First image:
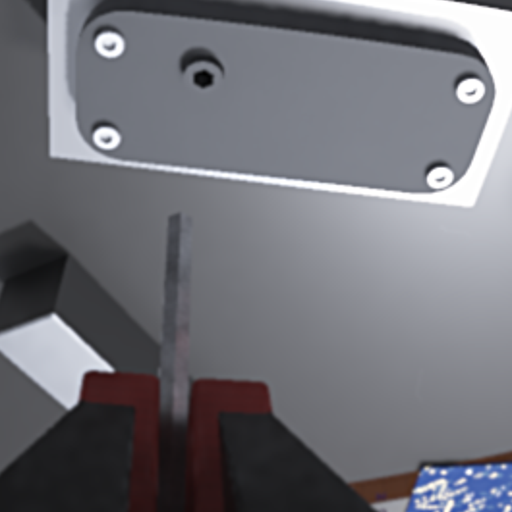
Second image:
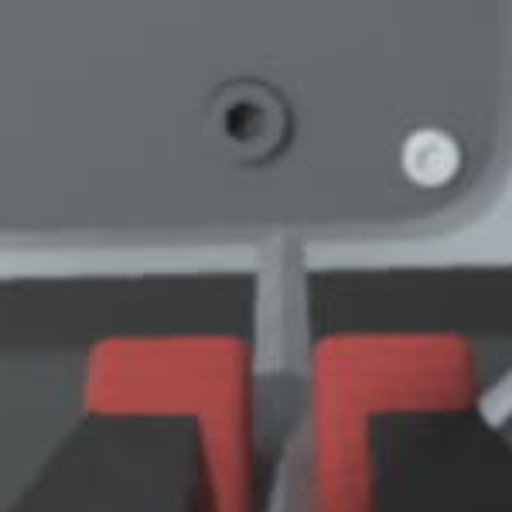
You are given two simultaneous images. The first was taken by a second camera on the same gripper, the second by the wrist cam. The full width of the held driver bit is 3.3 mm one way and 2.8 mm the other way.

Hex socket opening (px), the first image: (203, 79)
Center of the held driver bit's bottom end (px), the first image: (179, 220)
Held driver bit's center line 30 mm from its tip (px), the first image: (171, 434)
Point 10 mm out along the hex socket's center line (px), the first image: (199, 116)
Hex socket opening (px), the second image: (245, 121)
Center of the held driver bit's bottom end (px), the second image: (281, 255)
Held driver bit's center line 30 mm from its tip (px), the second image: (283, 460)
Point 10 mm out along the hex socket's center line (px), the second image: (250, 155)
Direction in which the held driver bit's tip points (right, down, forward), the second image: [-0.02, -0.15, 0.99]
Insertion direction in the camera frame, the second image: [-0.07, -0.15, 0.99]
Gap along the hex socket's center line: 33 mm
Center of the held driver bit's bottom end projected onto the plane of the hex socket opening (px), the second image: (256, 123)
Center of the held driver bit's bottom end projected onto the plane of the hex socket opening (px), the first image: (197, 77)
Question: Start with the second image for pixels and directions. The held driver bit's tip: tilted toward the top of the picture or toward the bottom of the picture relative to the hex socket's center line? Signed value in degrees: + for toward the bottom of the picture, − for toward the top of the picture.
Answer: 0.1
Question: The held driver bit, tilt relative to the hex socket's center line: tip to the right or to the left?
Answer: Right
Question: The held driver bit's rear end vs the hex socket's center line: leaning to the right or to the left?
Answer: Left
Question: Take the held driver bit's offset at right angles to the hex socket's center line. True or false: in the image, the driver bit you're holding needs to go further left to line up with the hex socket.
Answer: True
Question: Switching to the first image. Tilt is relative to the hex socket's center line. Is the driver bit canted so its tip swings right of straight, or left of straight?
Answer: Left
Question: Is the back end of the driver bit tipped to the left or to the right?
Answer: right
